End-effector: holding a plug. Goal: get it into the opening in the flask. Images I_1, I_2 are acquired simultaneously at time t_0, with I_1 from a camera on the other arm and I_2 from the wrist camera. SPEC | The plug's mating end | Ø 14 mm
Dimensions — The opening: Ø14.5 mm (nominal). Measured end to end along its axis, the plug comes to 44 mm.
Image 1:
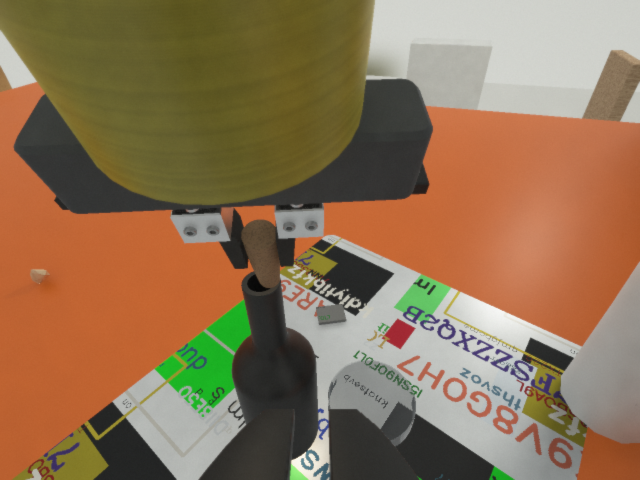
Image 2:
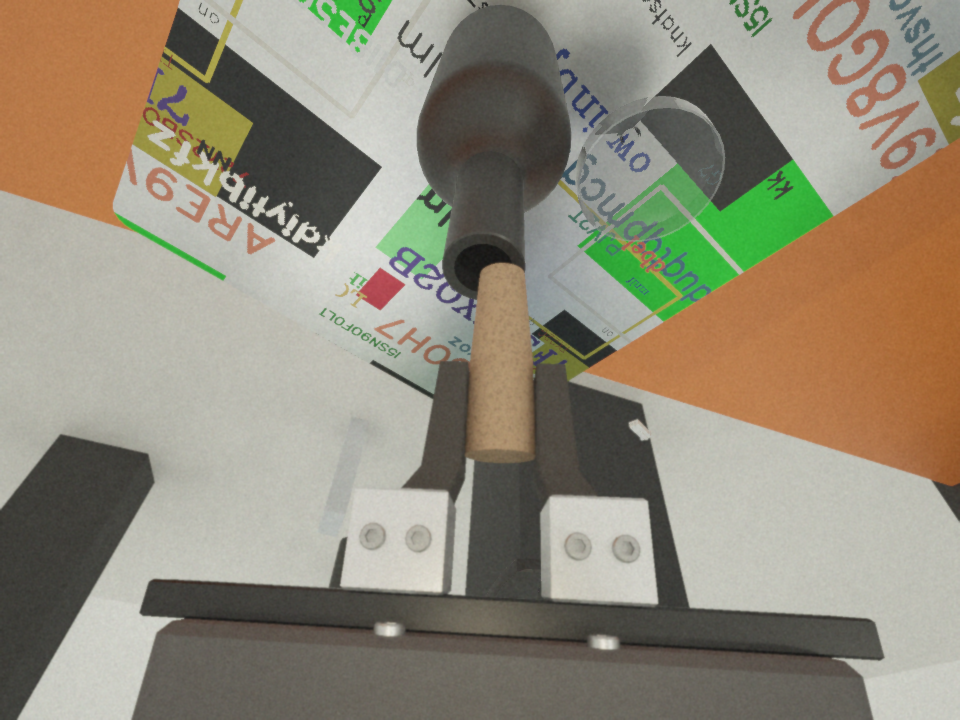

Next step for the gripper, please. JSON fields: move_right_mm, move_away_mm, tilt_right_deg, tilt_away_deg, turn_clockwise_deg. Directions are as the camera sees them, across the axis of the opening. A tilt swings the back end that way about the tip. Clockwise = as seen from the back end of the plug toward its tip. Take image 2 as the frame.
{"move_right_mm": -4.7, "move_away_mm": 0.1, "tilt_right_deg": -2, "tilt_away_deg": -22, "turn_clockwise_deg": 0}
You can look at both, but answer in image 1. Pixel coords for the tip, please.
[269, 278]
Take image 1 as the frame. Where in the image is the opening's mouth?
[261, 282]
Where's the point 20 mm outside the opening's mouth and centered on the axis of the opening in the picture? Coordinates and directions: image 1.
[256, 252]
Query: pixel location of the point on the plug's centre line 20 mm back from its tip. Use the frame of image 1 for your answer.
[265, 260]
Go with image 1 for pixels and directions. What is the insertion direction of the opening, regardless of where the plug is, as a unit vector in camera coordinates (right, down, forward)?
[0.02, 0.79, 0.61]
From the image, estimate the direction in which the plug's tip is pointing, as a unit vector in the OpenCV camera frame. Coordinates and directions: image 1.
[-0.02, 0.51, 0.86]
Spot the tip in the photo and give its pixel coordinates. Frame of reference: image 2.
[502, 275]
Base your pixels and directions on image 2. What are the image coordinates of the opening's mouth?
[483, 269]
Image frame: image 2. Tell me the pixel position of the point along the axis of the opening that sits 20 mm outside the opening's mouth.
[479, 323]
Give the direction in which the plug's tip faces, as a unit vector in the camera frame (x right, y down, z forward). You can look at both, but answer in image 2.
[0.03, -0.92, 0.39]
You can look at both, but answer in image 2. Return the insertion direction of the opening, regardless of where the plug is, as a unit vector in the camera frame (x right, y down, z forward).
[0.06, -0.71, 0.70]
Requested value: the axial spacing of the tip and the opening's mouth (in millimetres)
2
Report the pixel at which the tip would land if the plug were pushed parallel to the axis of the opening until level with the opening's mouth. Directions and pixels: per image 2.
[502, 269]
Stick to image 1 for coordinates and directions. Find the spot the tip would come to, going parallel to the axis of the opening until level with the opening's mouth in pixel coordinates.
[270, 281]
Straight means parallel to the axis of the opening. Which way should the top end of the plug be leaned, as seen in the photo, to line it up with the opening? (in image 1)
Right
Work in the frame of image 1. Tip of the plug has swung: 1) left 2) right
2
